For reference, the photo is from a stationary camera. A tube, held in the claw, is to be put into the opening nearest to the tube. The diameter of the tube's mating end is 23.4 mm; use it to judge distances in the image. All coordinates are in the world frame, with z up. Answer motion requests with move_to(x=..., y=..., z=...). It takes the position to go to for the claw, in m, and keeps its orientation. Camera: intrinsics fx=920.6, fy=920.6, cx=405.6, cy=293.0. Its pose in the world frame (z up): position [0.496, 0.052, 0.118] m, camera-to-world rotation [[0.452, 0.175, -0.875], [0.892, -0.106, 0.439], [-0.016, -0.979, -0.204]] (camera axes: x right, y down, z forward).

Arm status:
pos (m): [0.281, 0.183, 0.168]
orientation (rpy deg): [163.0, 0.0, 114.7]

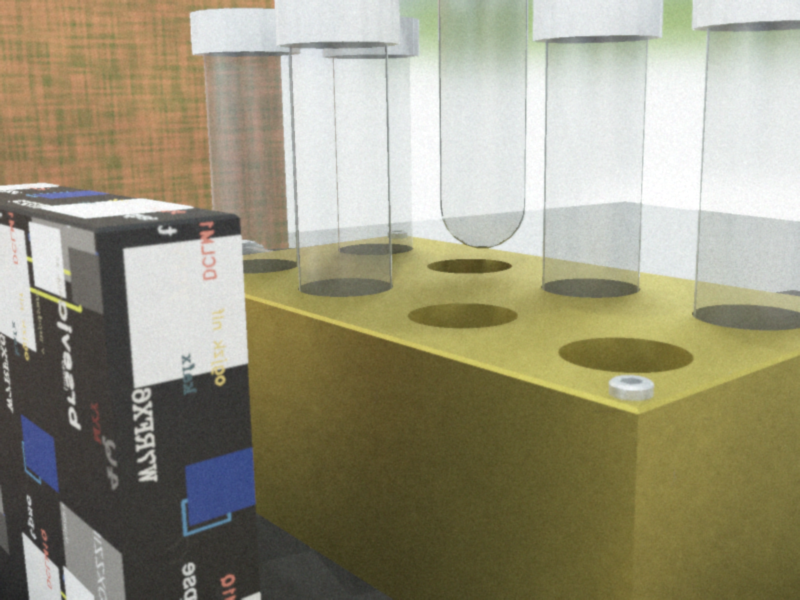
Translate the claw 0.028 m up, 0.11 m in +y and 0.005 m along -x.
move_to(x=0.276, y=0.293, z=0.196)
